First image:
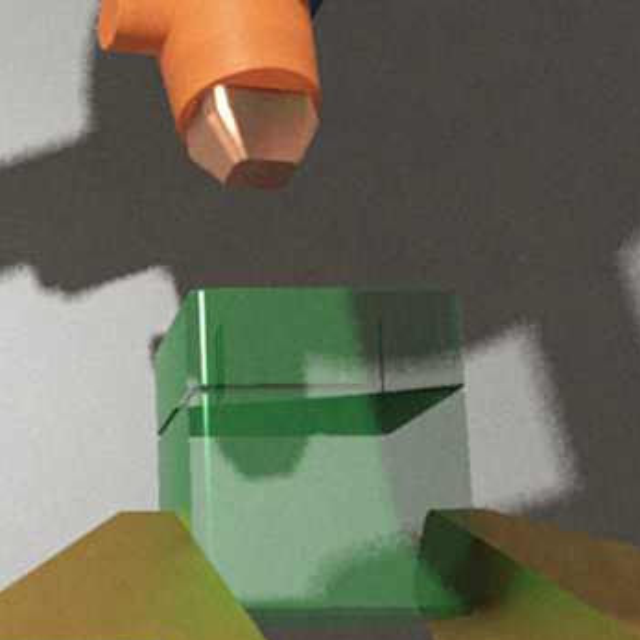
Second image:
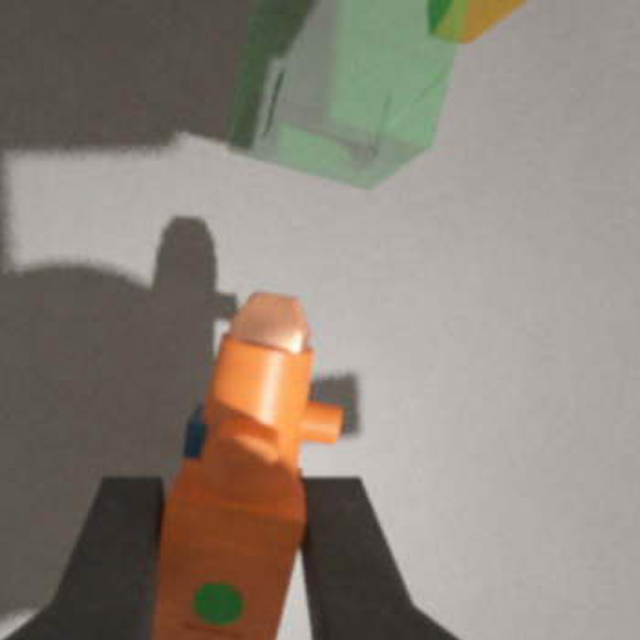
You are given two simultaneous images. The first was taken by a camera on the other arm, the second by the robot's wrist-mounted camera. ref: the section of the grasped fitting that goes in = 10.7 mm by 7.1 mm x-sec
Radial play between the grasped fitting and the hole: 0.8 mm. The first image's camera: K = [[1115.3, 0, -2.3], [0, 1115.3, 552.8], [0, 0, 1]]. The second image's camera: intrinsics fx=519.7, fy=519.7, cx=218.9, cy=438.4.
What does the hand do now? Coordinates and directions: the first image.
Swing the grasped fitting's tail end 7.5° right and 10.1° to the near side, pivoting on its tip. Turn it 11.6° clockwise, as seen from its tail end. Move the grasped fitting 2.2 mm right and 6.4 mm to the near side. Then push it straight in.
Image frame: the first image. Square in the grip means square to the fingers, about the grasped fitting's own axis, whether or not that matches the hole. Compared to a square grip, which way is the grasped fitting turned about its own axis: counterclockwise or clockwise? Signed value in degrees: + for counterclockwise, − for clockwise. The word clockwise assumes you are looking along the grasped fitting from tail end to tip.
6.1
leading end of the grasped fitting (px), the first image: (260, 174)
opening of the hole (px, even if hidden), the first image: (294, 323)
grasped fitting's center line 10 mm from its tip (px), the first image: (241, 82)
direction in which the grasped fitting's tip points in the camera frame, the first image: [0.09, 0.94, -0.32]
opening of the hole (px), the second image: (317, 150)
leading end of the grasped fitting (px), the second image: (276, 295)
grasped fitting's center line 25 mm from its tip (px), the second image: (244, 464)
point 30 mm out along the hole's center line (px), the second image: (259, 405)
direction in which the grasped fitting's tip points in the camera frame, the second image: [0.15, -0.92, -0.37]
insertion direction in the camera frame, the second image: [0.21, -0.96, -0.16]
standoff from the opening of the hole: 15.8 mm
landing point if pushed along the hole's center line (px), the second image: (304, 169)
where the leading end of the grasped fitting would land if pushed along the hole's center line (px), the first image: (268, 349)
